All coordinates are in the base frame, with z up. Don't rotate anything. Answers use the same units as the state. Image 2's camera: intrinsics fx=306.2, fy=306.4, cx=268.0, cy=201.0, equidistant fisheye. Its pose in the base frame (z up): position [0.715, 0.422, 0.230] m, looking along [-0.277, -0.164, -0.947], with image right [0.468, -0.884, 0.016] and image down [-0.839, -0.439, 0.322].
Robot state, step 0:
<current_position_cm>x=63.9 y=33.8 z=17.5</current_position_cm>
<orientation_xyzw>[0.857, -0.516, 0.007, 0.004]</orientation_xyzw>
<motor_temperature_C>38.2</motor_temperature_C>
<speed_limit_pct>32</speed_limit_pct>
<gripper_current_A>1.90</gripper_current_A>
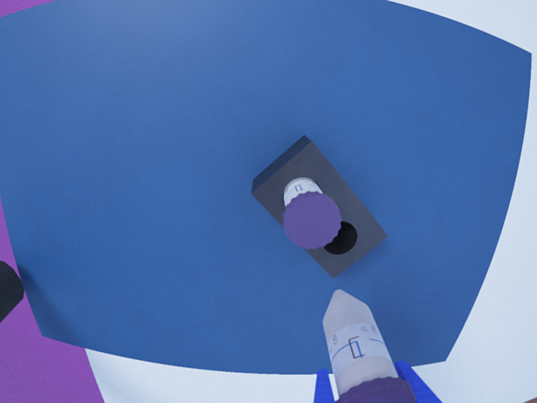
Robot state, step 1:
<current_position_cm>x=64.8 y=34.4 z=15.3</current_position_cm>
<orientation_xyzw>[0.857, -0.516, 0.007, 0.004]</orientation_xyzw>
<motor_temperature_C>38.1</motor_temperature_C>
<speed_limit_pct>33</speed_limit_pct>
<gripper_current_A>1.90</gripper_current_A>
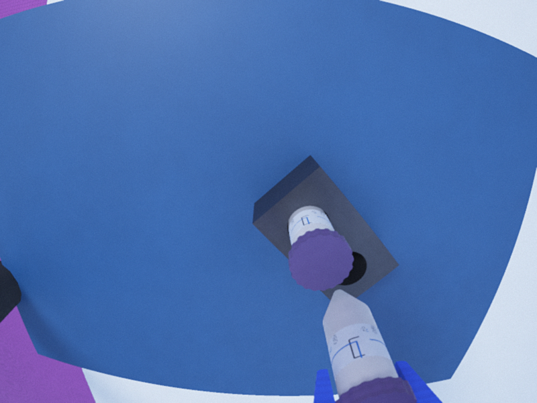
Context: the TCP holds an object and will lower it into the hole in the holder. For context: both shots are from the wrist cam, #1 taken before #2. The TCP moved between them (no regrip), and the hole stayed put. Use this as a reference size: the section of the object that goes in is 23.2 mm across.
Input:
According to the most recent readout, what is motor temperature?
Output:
38.1 C
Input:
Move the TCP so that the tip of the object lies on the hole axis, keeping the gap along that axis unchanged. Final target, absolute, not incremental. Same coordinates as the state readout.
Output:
x=65.2 y=33.2 z=15.3
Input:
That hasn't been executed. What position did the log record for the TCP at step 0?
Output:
x=63.9 y=33.8 z=17.5
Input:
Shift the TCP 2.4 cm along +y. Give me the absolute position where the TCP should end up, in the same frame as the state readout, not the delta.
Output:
x=64.8 y=36.8 z=15.3
